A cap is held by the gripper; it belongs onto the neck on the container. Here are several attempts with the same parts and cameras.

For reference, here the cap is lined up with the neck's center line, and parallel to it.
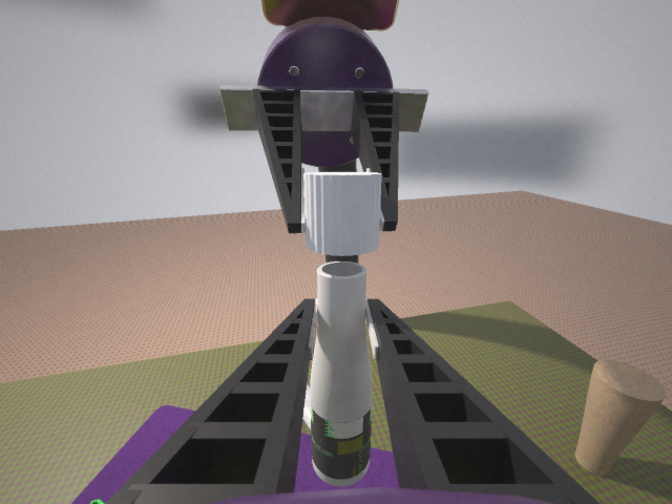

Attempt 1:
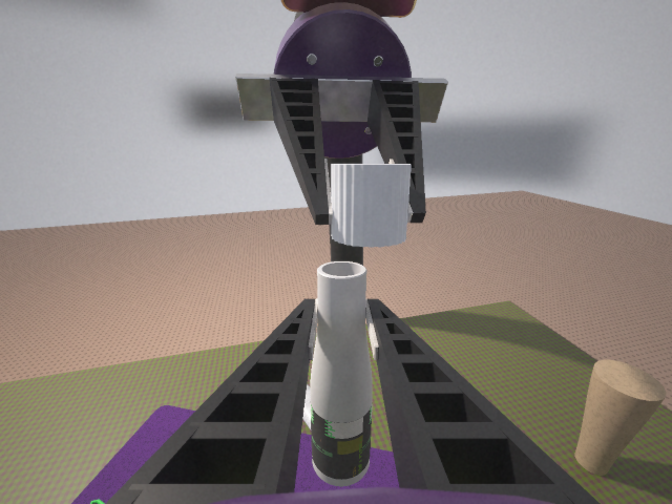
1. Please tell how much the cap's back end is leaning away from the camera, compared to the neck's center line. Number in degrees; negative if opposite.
-0.1
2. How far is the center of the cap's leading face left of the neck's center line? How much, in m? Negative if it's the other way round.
-0.009
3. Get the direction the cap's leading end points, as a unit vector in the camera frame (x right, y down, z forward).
[0.00, 0.96, 0.29]

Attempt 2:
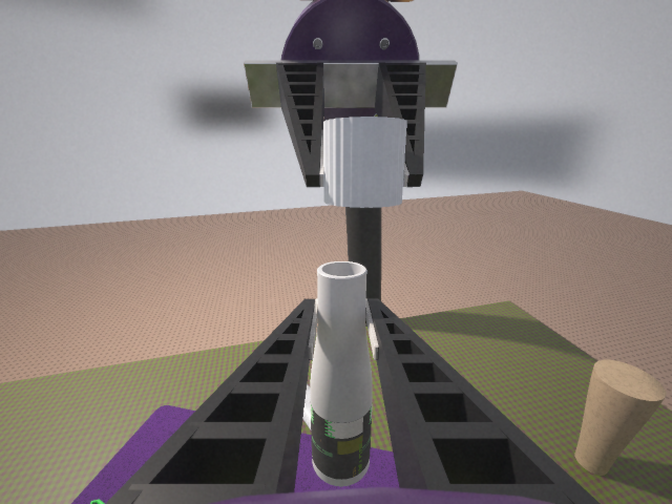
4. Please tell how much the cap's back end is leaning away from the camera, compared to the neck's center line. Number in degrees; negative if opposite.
0.0
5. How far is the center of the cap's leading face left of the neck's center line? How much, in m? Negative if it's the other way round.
-0.007
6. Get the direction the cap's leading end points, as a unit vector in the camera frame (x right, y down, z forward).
[0.00, 0.96, 0.29]

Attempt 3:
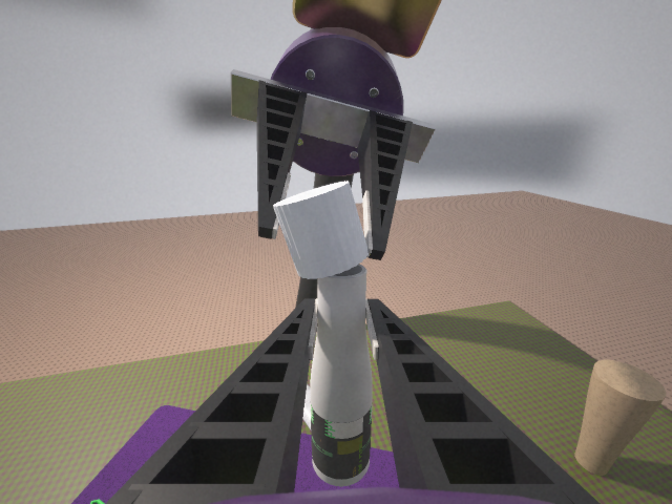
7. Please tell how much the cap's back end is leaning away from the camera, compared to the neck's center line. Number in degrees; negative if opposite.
-1.1
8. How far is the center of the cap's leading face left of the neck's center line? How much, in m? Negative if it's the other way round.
0.003
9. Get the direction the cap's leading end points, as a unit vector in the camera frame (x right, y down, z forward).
[0.29, 0.91, 0.29]

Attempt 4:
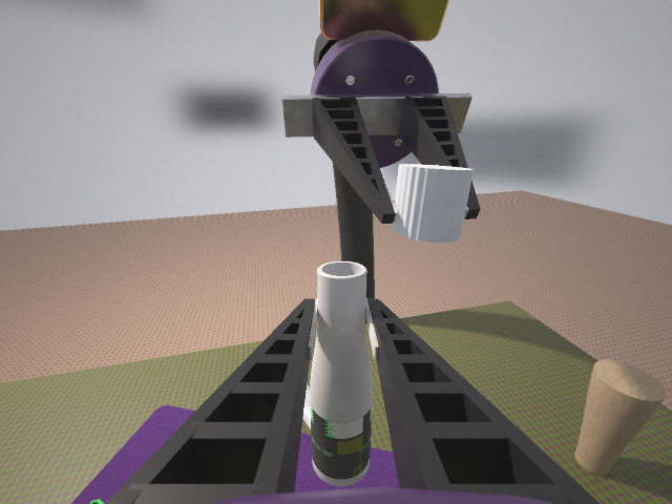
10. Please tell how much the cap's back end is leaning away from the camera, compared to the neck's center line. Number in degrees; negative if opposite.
-2.1
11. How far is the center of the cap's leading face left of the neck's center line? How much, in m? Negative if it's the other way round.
-0.030
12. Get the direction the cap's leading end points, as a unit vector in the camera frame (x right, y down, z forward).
[-0.05, 0.94, 0.33]

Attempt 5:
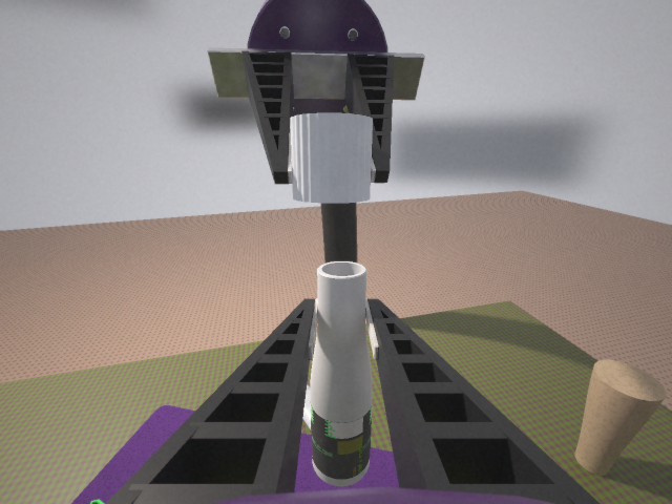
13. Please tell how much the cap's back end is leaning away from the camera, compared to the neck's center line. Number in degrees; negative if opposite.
0.5
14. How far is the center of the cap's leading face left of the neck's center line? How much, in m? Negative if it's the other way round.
0.004
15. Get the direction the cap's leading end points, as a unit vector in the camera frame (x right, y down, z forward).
[-0.01, 0.96, 0.28]

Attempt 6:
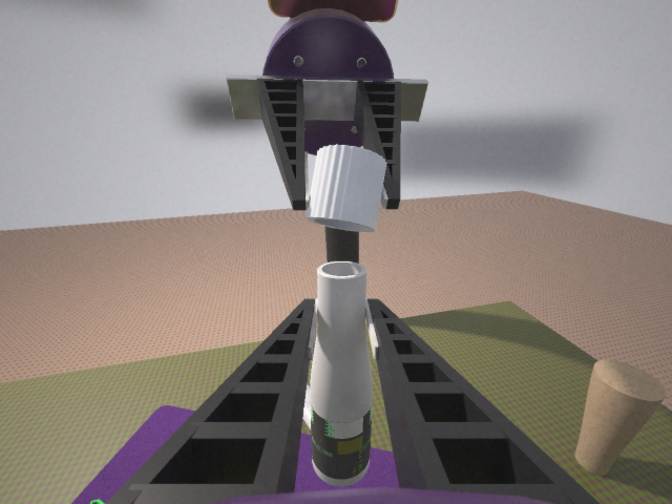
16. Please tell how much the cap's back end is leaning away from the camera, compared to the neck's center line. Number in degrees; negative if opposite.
19.4
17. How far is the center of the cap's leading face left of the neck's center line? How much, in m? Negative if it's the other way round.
0.001
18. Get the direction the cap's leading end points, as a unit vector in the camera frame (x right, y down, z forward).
[-0.17, 0.98, -0.04]

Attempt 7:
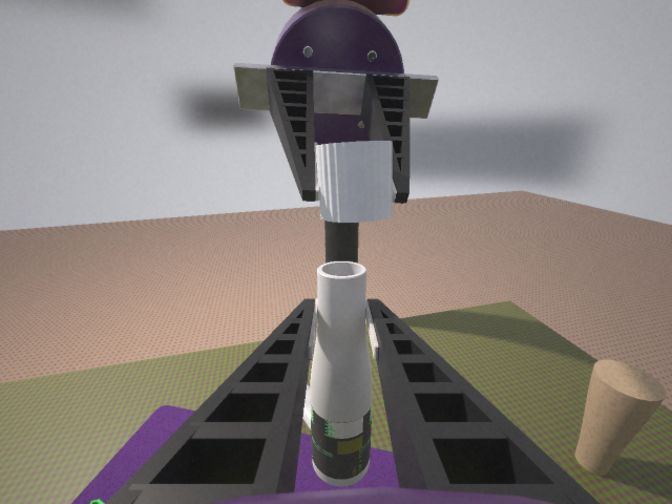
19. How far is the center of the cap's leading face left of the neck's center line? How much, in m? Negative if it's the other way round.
-0.005
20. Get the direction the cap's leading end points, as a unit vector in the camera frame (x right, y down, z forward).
[0.05, 0.96, 0.29]
